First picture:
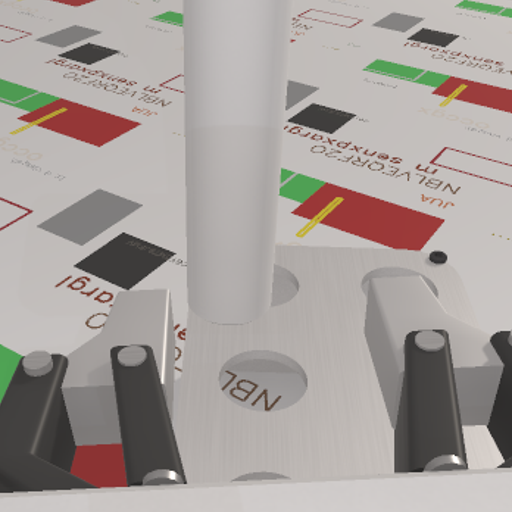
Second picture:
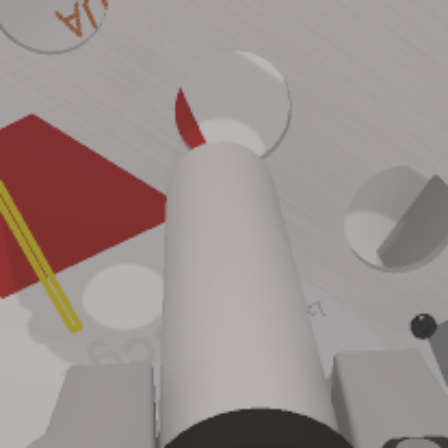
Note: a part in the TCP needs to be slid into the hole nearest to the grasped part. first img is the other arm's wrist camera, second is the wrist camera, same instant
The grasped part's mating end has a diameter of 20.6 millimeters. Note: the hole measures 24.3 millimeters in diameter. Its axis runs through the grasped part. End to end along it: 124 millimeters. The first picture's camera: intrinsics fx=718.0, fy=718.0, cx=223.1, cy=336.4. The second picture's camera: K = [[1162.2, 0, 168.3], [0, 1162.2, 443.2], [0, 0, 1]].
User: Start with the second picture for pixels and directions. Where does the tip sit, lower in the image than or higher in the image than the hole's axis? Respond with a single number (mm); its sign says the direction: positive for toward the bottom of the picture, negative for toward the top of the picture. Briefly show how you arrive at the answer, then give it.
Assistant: Tip at (220, 194), hole at (233, 111)
Gap along the axis ≈ 27.2 mm
Pushed straight in, it lands at (212, 155)
Its miss has a component of 44.2 px toward the bottom of the picture
Scale that way ≈ 4.79 px/mm
Offset = 44.2 / 4.79 = 9.2 mm
Answer: 9.2
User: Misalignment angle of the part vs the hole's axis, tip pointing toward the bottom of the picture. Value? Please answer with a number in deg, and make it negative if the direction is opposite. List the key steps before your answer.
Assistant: Tip at (220, 194)
50 mm back along its center line: (230, 286)
If it were straight, that would be at (239, 290)
The difference has a component of 4.3 px toward the top of the picture
At about 6.13 px/mm, that's 4.3 / 6.13 = 0.7 mm
Its back end leans asin(0.7 / 50) = 1° that way, so its tip points toward the bottom of the picture
Answer: 1
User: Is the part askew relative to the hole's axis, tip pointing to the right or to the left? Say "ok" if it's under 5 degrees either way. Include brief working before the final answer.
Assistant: Tip at (220, 194)
50 mm back along its center line: (230, 286)
If it were straight, that would be at (239, 290)
The difference has a component of 9.2 px to the left
At about 6.52 px/mm, that's 9.2 / 6.52 = 1.4 mm
Its back end leans asin(1.4 / 50) = 2° that way, so its tip points to the right
Answer: ok
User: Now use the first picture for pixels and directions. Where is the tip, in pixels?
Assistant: (229, 302)
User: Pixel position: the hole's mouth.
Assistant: (263, 379)
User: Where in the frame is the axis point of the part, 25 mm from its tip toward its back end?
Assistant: (231, 212)
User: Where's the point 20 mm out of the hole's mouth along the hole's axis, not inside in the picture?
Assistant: (267, 322)
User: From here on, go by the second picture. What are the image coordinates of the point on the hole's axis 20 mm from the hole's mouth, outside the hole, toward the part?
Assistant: (240, 136)
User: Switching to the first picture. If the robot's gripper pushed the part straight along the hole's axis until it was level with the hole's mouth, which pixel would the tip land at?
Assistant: (226, 381)
